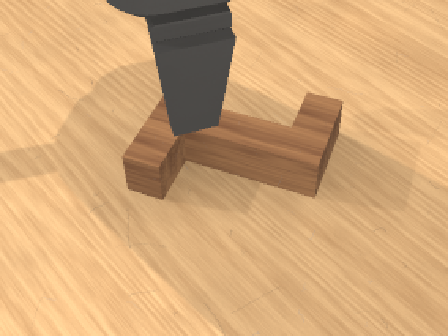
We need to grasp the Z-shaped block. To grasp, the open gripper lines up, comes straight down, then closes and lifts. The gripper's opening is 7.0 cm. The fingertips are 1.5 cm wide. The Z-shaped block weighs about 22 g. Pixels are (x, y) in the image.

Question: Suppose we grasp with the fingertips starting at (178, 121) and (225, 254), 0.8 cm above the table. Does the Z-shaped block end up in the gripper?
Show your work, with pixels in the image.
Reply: Way in: a finger hits the Z-shaped block at (158, 104).
Answer: No
